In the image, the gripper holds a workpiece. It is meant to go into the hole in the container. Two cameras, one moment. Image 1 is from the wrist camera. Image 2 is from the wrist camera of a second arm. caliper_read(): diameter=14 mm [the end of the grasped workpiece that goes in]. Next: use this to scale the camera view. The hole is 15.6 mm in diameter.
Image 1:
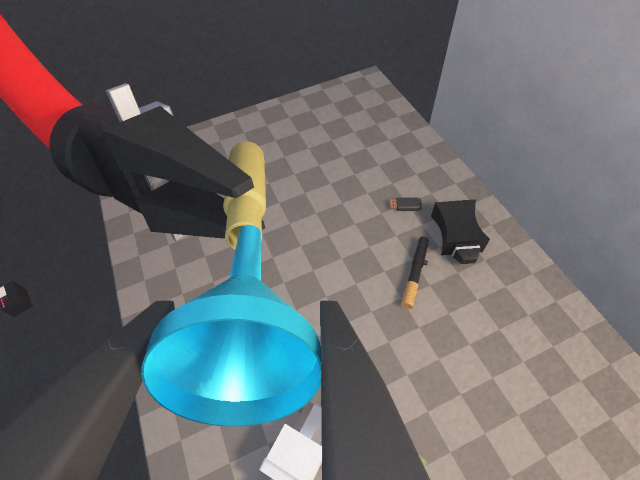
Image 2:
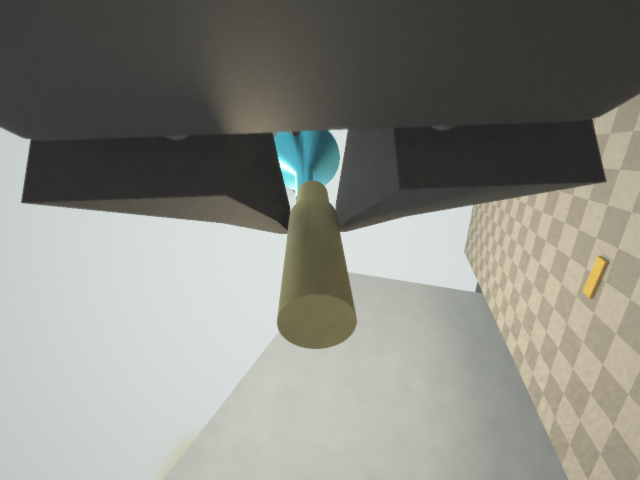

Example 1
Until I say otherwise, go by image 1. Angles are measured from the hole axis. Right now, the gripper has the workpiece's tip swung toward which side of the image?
Right
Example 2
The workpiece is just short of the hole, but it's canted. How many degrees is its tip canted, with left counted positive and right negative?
-3°
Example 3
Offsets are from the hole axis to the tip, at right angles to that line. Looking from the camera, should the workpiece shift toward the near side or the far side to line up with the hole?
Far side
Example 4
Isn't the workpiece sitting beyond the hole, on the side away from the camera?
No
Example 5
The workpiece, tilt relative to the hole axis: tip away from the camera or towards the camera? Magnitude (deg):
1° towards
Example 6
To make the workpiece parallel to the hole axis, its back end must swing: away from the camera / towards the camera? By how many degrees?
1° towards
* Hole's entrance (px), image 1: (243,237)
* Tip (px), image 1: (250,233)
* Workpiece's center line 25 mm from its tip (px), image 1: (246,265)
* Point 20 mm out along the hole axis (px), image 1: (242,261)
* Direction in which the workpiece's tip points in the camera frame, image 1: [-0.07, -0.58, 0.81]
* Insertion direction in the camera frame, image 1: [-0.12, -0.58, 0.81]
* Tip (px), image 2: (304,199)
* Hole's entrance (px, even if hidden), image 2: (312,195)
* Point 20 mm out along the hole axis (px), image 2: (311,183)
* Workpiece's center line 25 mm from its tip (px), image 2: (304,183)
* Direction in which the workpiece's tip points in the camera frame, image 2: [0.02, 0.58, -0.82]
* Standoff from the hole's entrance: 5.1 mm
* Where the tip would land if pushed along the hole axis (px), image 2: (304,202)
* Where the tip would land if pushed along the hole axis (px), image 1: (250,228)
